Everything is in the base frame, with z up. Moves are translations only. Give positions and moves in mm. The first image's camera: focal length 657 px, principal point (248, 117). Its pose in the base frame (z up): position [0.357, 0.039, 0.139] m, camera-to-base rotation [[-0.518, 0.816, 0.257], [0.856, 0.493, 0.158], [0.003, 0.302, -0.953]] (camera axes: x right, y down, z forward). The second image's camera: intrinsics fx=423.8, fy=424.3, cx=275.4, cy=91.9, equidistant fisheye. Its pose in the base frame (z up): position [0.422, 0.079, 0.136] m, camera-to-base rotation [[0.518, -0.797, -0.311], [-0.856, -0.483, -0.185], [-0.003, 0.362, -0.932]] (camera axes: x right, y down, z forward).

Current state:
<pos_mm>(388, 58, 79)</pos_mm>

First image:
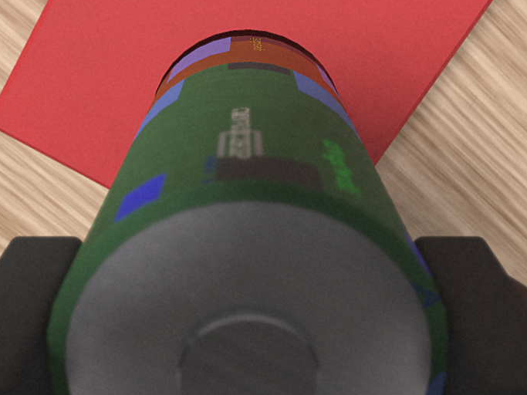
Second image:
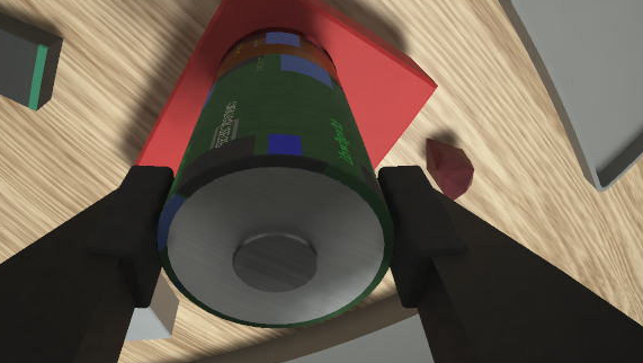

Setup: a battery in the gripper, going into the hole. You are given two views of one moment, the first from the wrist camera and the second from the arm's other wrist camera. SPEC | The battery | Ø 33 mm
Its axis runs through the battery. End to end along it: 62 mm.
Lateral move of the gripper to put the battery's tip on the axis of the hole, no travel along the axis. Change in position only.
(0, 0, 0)
